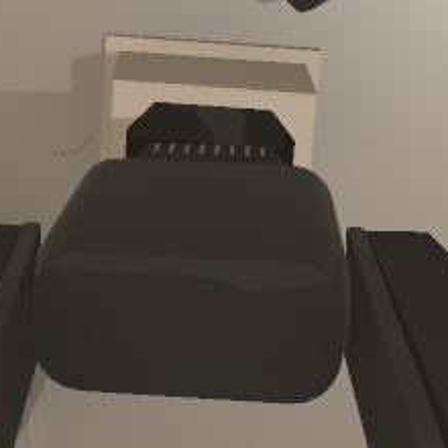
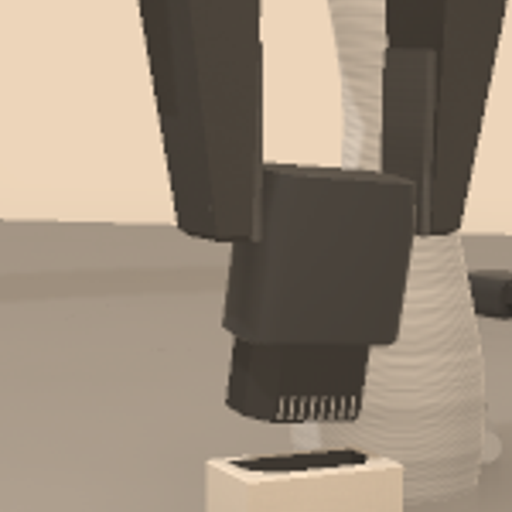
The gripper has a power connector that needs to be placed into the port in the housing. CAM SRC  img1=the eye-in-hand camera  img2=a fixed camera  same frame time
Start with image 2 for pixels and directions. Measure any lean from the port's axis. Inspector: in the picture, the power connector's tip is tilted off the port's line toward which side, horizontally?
Left

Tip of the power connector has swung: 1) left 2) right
1

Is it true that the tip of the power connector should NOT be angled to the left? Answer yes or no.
yes

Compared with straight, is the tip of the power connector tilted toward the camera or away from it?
The tip is tilted 4° away from the camera.

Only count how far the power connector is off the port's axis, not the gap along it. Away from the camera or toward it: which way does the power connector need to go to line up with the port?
toward

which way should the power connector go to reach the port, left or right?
right

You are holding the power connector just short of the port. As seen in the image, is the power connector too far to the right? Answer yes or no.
No
